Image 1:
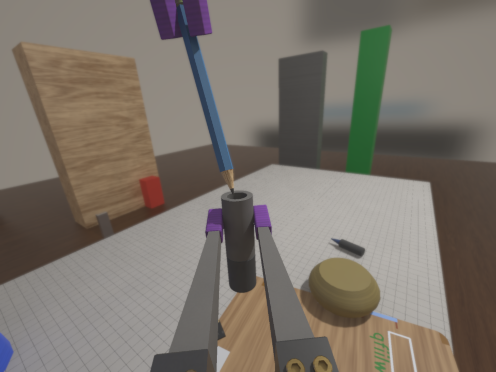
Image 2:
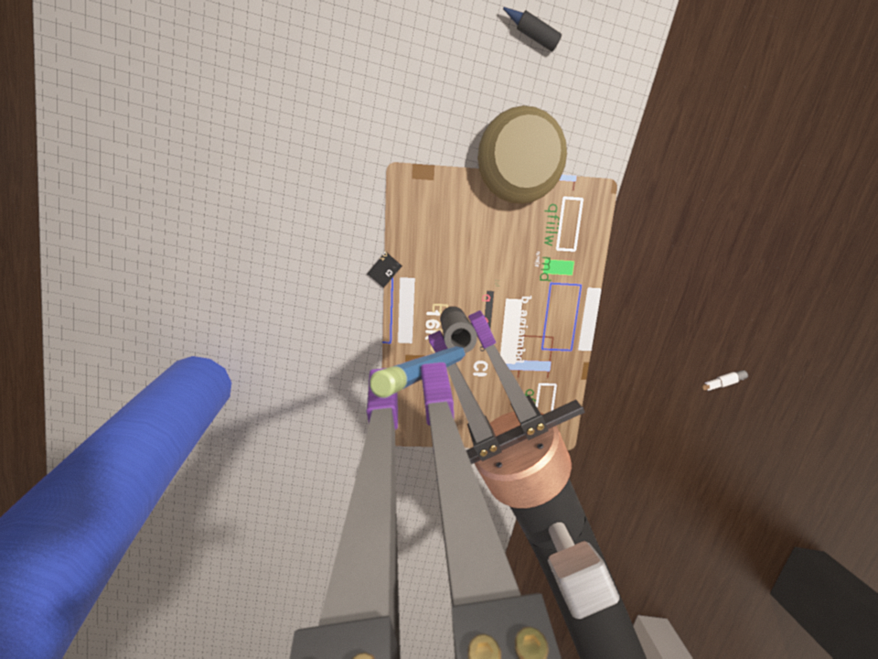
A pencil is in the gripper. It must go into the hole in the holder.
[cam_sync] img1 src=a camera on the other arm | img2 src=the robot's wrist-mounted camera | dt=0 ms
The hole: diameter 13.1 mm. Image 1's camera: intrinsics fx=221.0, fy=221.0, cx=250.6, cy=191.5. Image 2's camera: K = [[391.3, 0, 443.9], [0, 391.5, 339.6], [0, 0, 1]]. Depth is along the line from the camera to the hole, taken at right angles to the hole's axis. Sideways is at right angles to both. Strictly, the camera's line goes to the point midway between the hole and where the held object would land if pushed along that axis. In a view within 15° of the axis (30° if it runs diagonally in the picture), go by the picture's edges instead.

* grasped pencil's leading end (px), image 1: [233, 194]
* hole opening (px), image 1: [236, 195]
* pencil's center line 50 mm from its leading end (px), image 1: [211, 114]
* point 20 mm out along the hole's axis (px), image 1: [234, 165]
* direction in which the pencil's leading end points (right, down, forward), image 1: [0.26, 0.96, 0.05]
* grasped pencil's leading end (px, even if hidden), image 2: [463, 351]
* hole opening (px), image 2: [460, 338]
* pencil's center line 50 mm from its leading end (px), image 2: [442, 359]
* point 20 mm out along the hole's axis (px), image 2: [464, 346]
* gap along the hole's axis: 3.6 mm
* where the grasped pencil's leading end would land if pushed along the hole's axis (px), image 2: [463, 349]
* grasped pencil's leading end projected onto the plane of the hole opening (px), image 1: [233, 199]
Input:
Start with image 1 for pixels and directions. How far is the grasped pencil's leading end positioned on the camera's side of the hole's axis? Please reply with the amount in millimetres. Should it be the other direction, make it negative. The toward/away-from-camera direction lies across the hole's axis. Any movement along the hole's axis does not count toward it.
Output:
7.4
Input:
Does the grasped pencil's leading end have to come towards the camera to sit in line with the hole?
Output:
no
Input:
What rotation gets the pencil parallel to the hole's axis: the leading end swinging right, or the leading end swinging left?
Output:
left
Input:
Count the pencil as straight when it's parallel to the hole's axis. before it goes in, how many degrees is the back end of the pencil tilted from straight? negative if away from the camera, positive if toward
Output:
-17°
